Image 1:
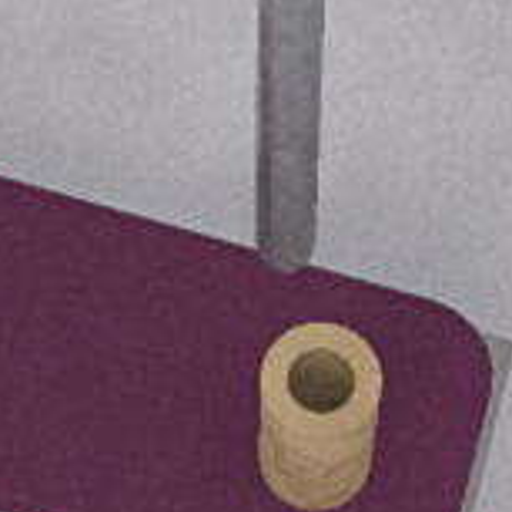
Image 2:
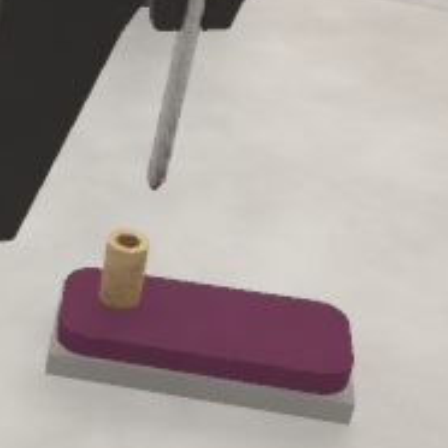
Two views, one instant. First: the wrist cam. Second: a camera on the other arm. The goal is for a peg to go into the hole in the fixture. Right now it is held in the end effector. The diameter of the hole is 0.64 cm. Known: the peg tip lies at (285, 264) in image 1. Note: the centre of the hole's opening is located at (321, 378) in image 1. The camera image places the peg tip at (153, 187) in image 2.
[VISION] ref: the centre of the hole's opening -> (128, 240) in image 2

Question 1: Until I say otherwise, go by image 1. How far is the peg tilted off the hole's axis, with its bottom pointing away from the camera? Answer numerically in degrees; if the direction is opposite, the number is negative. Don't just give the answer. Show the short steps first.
If it were straight, the peg would be seen about 27° from end-on
It's seen about 33° from end-on
Its back end leans 33 - 27 = 6° further from the camera, so its bottom points nearer to the camera
Answer: -6

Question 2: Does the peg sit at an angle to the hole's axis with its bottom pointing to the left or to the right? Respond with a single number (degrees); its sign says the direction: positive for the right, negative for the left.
+1

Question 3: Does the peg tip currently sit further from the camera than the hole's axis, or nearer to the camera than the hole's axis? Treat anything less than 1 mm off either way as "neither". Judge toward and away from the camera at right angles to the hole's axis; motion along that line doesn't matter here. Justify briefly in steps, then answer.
Image 1: bottom at (285, 264), hole at (321, 378)
Image 2: bottom at (153, 187), hole at (128, 240)
Let g be the gap along the axis, d the offset away from image 1's camera, and s the offset to the right in image 1
s ≈ -3.8 mm
In image 1 it looks 9.2 mm out along the axis: 0.4 g + 0.92 d + 0.02 s = 9.2
In image 2 it looks 14.3 mm out along the axis: 0.84 g - 0.53 d - 0.13 s = 14.3
Solving: g = 17.9 mm, d = 2.3 mm
Answer: Further

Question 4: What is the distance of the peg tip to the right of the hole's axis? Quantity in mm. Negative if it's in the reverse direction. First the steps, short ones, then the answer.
Bottom at (285, 264), hole at (321, 378)
Gap along the axis ≈ 17.9 mm
Pushed straight in, it lands at (282, 352)
Its miss has a component of 40.6 px to the left
Scale that way ≈ 10.82 px/mm
Offset = 40.6 / 10.82 = 3.8 mm
Answer: -3.8
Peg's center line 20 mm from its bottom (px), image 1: (288, 123)
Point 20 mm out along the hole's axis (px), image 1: (328, 281)
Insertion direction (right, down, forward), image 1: [-0.02, 0.59, 0.81]
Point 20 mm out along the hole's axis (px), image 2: (138, 175)
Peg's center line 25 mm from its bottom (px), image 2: (171, 106)
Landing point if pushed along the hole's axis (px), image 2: (144, 245)

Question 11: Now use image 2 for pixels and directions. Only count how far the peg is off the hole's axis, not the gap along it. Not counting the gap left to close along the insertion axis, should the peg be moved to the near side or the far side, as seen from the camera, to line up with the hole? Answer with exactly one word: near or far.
far

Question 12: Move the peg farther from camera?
Yes
